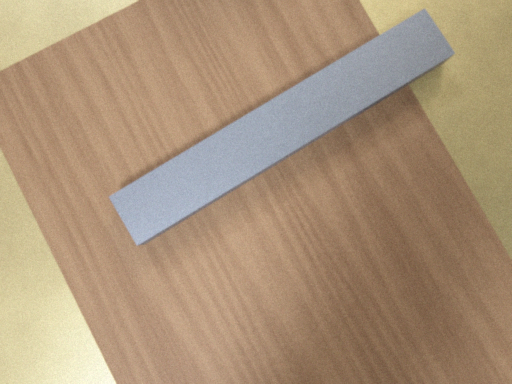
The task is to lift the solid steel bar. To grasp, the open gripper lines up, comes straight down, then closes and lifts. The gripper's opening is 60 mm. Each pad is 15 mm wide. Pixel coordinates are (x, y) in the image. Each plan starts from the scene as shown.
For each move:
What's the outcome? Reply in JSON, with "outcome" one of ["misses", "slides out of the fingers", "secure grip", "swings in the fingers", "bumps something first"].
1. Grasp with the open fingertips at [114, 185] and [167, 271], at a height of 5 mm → {"outcome": "swings in the fingers"}
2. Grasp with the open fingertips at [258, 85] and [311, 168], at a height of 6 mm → {"outcome": "secure grip"}
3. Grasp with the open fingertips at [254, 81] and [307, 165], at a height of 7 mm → {"outcome": "secure grip"}
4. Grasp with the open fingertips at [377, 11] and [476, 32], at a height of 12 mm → {"outcome": "slides out of the fingers"}
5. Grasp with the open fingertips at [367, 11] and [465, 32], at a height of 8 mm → {"outcome": "slides out of the fingers"}
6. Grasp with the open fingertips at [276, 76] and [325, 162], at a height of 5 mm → {"outcome": "secure grip"}
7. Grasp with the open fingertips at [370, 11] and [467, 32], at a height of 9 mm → {"outcome": "slides out of the fingers"}
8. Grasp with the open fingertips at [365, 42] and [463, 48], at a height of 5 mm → {"outcome": "bumps something first"}
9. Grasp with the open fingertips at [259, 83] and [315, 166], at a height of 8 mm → {"outcome": "secure grip"}
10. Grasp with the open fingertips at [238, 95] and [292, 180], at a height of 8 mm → {"outcome": "secure grip"}
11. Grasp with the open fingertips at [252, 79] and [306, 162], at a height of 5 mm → {"outcome": "secure grip"}
